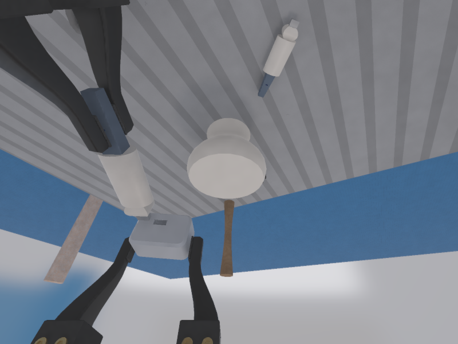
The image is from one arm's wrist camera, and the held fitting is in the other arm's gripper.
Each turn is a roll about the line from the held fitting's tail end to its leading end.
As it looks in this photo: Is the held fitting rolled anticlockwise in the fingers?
yes

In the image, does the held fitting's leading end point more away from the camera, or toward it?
away
